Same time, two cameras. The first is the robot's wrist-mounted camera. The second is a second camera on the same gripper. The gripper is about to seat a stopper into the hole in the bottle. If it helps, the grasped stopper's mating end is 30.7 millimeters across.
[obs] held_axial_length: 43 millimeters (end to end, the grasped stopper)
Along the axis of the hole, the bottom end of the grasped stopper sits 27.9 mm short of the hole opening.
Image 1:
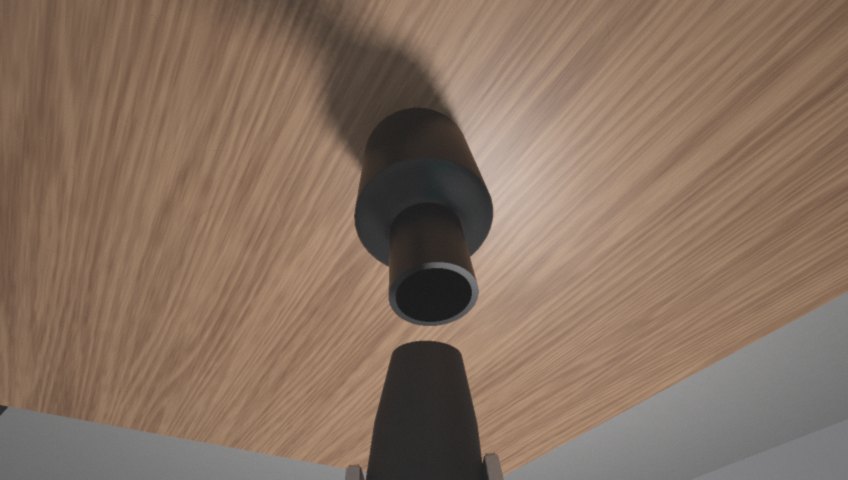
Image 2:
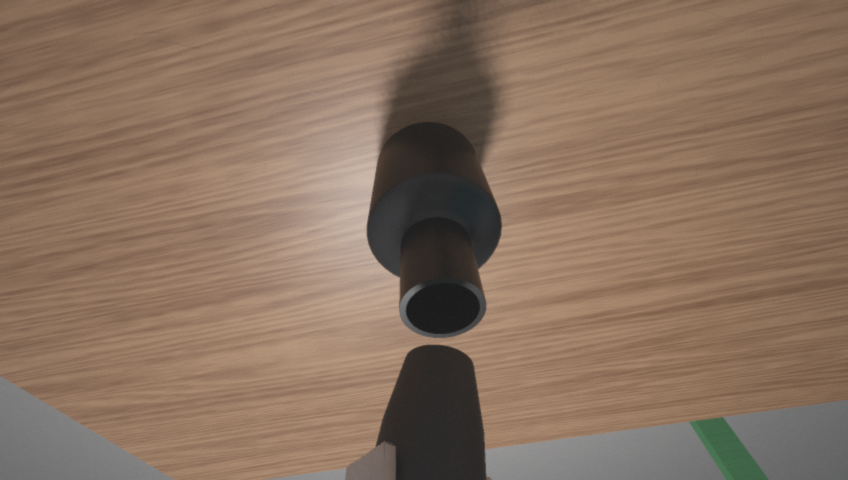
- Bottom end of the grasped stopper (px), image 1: [426, 357]
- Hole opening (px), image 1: [433, 296]
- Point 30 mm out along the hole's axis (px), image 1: [442, 362]
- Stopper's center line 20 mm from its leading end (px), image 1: [425, 421]
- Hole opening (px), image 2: [442, 310]
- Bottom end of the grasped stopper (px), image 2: [439, 364]
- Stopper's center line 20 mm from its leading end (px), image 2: [433, 424]
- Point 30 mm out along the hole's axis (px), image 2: [450, 375]
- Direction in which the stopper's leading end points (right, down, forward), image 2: [0.13, -0.63, 0.76]
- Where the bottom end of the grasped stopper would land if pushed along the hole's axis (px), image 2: [434, 305]
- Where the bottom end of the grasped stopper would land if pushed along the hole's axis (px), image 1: [421, 297]
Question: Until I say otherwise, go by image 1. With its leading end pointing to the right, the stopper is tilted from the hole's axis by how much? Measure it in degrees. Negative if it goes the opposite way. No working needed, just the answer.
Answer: 6
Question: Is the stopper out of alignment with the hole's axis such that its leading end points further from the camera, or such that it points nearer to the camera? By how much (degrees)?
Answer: 8 degrees nearer
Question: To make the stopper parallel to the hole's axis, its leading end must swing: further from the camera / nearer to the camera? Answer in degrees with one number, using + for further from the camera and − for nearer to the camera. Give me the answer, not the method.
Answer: 8
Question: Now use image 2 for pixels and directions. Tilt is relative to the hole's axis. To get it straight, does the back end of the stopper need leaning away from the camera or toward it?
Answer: Toward the camera
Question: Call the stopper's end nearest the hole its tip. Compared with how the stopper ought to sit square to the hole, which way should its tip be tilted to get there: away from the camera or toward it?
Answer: Away from the camera
